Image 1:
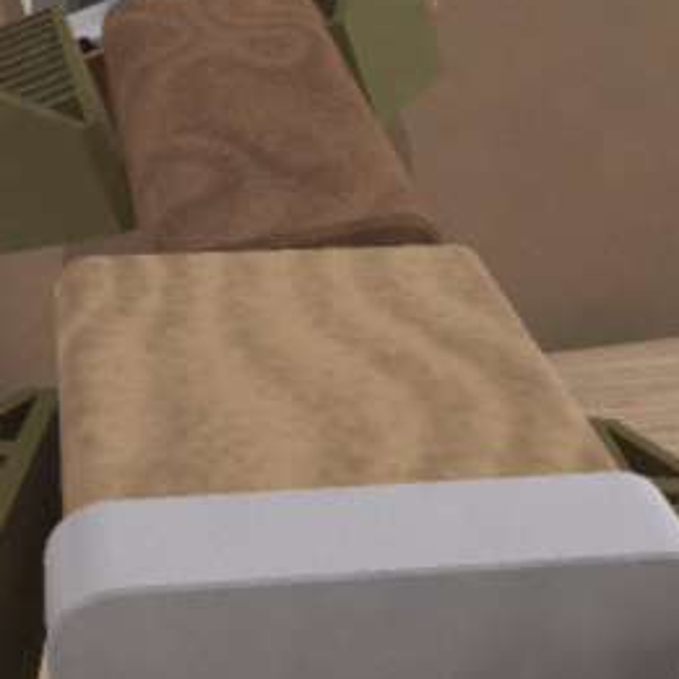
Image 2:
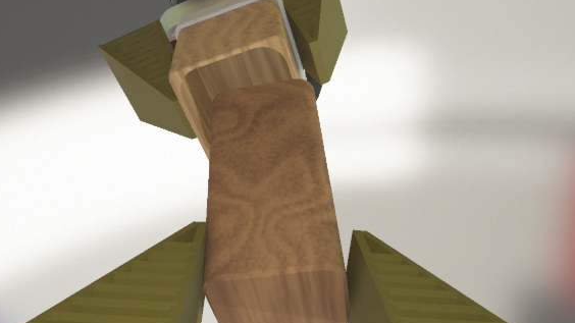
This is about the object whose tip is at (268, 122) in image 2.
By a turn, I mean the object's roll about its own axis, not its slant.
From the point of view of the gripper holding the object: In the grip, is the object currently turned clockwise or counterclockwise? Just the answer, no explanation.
counterclockwise
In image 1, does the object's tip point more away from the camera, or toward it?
toward
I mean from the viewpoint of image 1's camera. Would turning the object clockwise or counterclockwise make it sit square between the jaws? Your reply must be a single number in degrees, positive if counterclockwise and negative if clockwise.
12
